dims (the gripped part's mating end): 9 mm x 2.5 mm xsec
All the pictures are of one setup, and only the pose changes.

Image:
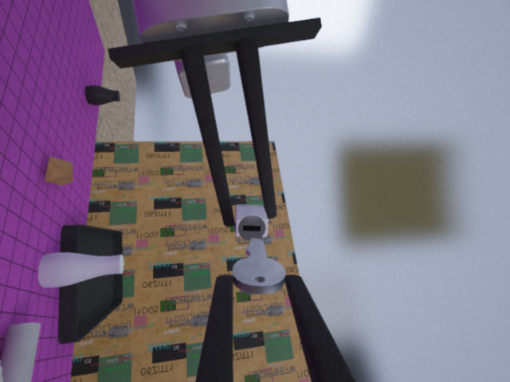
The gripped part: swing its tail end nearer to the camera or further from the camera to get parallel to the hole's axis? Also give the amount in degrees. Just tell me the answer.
0 degrees
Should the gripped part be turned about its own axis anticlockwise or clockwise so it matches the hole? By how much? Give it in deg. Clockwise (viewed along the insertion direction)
0 degrees
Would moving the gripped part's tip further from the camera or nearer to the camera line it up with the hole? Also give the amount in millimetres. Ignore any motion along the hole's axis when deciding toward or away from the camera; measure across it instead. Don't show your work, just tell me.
0.0 mm
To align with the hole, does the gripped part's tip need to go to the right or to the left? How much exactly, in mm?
0.0 mm
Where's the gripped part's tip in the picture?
[253, 240]
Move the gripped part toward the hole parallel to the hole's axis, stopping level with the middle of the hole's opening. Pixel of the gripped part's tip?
[251, 228]

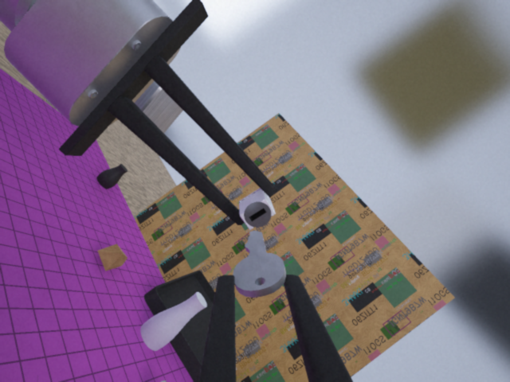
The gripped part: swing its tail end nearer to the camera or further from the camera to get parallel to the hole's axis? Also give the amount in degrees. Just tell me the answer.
8 degrees nearer
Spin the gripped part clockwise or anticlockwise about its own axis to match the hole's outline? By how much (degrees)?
19 degrees anticlockwise
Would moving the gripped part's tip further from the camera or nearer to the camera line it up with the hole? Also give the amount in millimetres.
1.7 mm nearer
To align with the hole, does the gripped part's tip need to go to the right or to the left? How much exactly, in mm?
4.2 mm right
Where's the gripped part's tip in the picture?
[252, 233]
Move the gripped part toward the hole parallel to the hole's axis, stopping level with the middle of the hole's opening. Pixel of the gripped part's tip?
[250, 219]

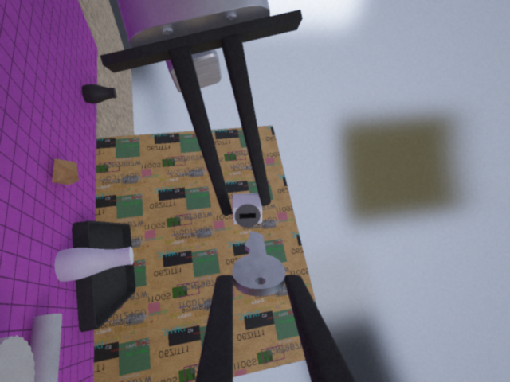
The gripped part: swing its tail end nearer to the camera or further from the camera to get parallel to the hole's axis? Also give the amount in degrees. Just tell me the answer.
4 degrees nearer
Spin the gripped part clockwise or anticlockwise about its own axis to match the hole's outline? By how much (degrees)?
2 degrees anticlockwise
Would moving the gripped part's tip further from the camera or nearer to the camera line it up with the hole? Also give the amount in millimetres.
3.3 mm further
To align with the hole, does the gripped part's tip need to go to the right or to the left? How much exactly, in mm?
1.3 mm left
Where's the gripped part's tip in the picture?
[252, 233]
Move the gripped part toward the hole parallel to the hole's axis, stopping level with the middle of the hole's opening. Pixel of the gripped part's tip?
[249, 210]

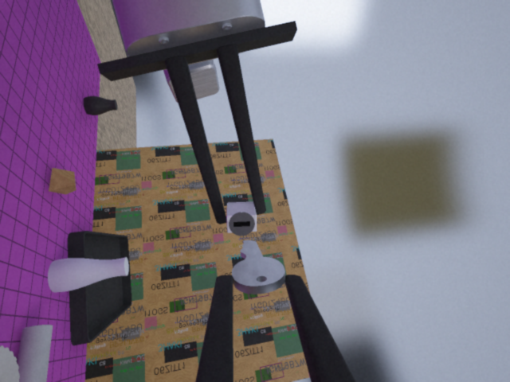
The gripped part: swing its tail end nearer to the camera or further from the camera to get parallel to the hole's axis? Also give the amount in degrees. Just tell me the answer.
1 degree further
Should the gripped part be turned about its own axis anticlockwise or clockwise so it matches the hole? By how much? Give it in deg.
3 degrees clockwise
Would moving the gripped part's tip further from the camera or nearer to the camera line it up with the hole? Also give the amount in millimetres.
0.9 mm further
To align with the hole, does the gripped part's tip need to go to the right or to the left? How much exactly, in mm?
1.4 mm left
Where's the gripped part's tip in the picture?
[246, 242]
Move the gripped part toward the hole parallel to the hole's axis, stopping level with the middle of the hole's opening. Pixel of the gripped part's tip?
[244, 222]

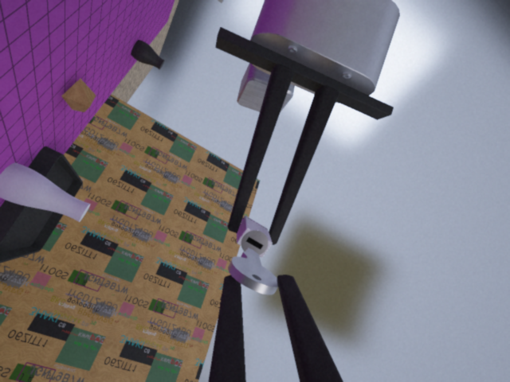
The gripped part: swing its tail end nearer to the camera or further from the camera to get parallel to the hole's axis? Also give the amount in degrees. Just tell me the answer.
5 degrees further
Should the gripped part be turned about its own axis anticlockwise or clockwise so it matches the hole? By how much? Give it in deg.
6 degrees clockwise
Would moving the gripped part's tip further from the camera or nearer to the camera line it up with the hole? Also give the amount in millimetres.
2.9 mm further
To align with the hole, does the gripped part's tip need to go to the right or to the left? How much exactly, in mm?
3.5 mm right
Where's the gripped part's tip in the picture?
[249, 250]
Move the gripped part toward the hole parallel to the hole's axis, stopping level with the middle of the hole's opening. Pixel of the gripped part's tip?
[247, 239]

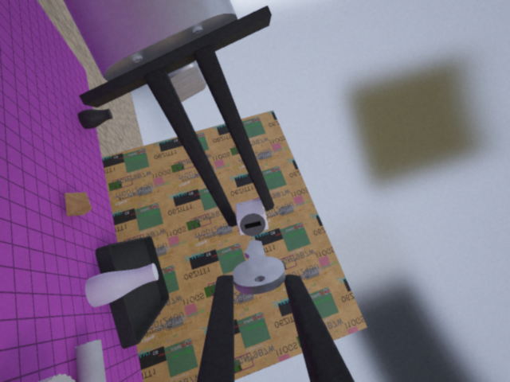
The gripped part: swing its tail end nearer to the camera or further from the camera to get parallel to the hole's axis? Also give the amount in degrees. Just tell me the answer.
7 degrees further
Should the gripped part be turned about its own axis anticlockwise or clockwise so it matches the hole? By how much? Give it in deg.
2 degrees anticlockwise
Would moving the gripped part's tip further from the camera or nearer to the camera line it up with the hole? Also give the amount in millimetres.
4.6 mm further
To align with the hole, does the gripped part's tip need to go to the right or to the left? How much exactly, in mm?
1.9 mm right
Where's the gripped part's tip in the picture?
[252, 242]
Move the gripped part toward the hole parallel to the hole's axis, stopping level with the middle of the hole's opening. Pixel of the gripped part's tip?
[248, 218]

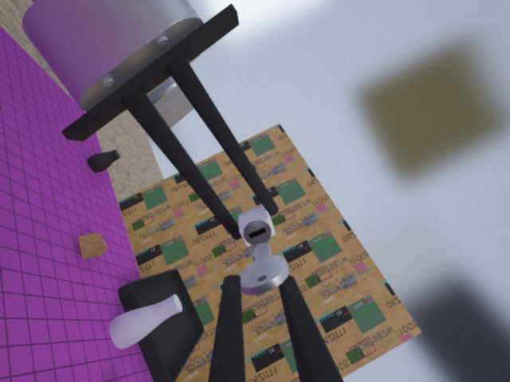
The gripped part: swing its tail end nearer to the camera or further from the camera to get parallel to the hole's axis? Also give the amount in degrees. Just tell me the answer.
6 degrees further
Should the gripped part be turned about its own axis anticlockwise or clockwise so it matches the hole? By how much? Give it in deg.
0 degrees
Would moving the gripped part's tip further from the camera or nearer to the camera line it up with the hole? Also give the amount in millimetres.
1.5 mm nearer
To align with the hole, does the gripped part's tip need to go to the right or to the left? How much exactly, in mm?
0.3 mm left
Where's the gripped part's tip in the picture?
[260, 245]
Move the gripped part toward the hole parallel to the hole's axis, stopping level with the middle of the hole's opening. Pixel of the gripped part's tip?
[258, 235]

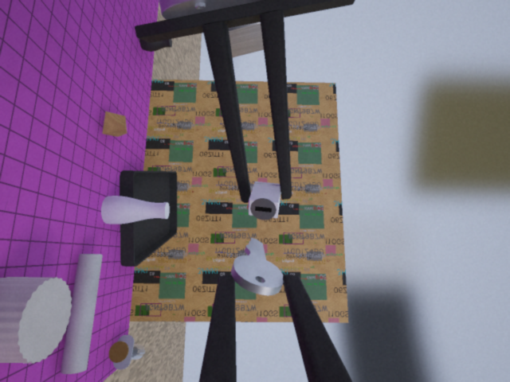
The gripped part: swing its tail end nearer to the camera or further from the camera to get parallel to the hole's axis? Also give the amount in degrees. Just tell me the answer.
15 degrees further
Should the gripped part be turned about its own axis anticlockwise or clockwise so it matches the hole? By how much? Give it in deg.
16 degrees anticlockwise
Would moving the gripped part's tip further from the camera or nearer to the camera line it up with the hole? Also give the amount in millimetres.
0.4 mm nearer
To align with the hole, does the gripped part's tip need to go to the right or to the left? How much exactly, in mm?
1.8 mm right
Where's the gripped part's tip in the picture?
[252, 240]
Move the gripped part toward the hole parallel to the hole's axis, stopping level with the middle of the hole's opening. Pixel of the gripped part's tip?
[260, 209]
